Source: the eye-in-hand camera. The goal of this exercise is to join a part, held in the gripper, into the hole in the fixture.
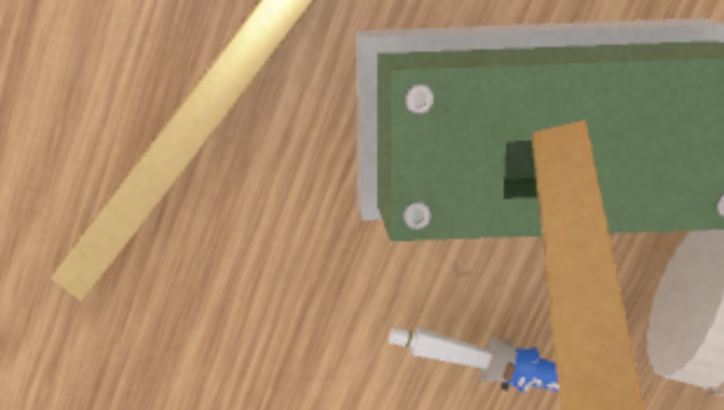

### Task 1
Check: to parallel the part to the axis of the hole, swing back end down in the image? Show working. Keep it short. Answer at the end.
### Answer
Tip at (562, 151)
50 mm back along its center line: (584, 293)
If it were straight, that would be at (641, 212)
The difference has a component of 85.7 px down in the image
At about 6.75 px/mm, that's 85.7 / 6.75 = 12.7 mm
Its back end leans asin(12.7 / 50) = 15° that way, so its tip points up in the image
=> no
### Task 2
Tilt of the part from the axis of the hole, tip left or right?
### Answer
right
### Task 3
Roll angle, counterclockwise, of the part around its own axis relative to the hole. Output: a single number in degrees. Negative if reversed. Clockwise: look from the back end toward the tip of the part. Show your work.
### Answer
Across its tip, its midline runs from (535, 158) to (590, 145)
Matched to the hole, that would run from (534, 151) to (590, 152)
So it's rolled about 15° counterclockwise
=> 15
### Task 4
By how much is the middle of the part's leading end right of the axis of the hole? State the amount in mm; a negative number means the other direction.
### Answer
0.2
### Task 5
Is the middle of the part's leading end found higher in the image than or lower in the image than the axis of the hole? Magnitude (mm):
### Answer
higher, 7.3 mm
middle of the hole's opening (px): (532, 169)
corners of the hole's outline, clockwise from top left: (506, 141), (563, 139), (558, 196), (503, 198)
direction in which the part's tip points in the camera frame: [0.12, -0.65, 0.75]
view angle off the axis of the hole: 16 degrees
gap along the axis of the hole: 22.4 mm
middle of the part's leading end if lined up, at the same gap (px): (557, 191)
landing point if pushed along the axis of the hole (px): (537, 132)
